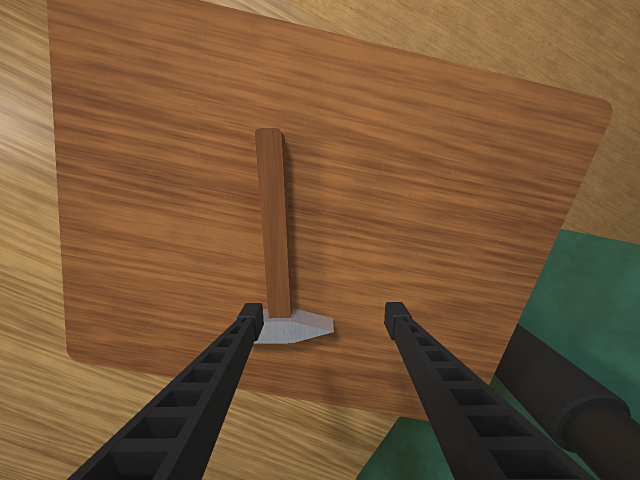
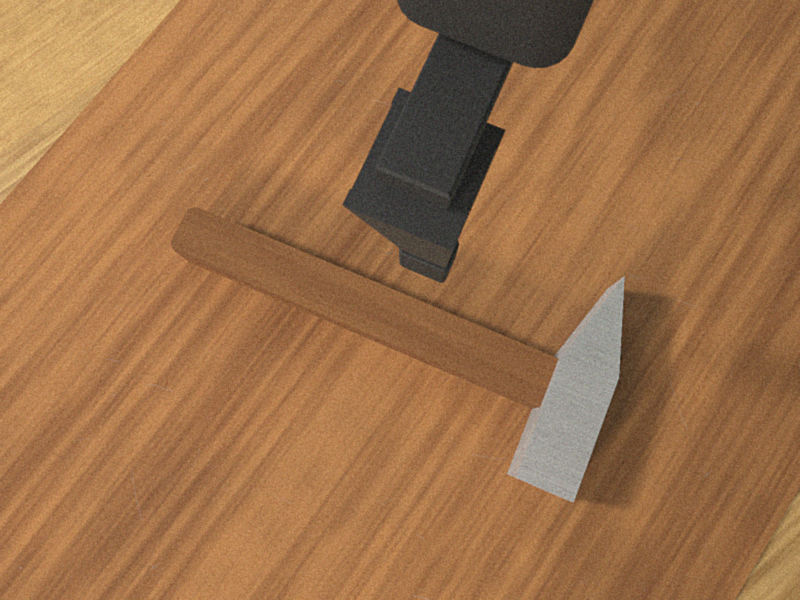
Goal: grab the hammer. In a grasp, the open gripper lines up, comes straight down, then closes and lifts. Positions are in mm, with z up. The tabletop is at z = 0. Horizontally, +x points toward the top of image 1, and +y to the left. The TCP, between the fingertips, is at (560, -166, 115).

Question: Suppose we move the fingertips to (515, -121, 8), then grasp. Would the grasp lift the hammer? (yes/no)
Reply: yes

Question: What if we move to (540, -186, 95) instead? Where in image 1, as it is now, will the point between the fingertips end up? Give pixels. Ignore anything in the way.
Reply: (353, 324)

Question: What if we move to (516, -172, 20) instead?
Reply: (329, 301)

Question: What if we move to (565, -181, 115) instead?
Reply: (350, 305)

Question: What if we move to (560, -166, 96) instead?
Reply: (323, 298)
